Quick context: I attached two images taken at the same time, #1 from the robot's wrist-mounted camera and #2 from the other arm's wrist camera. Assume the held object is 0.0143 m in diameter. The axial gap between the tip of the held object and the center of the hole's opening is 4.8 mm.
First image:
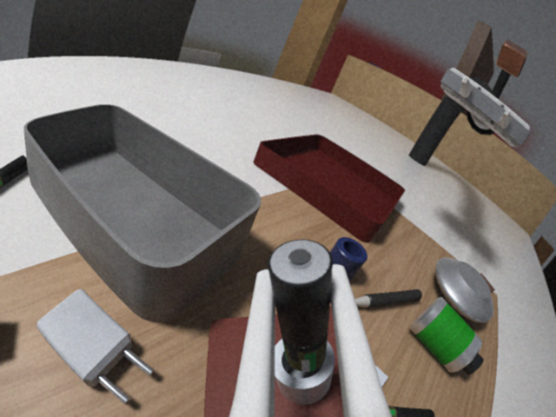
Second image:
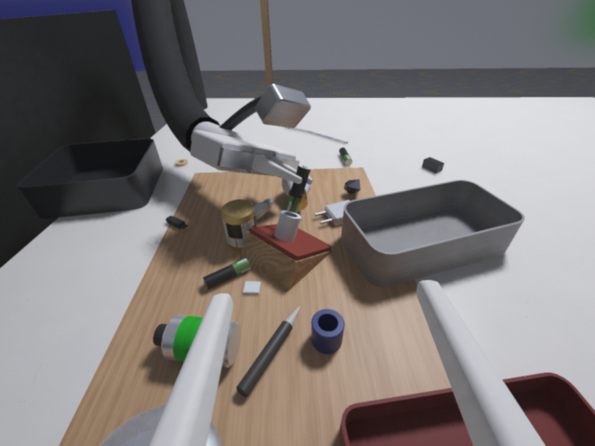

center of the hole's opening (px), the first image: (302,359)
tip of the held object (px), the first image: (305,354)
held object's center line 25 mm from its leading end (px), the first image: (303,319)
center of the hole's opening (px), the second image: (291,214)
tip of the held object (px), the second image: (291,210)
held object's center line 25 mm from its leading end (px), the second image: (297,189)
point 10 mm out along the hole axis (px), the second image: (293,206)
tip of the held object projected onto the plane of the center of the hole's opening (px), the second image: (290,214)
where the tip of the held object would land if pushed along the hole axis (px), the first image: (306,359)

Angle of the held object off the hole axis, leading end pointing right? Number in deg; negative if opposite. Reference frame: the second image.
-1

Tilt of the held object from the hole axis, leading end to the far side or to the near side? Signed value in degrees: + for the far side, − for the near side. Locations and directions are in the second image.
+1
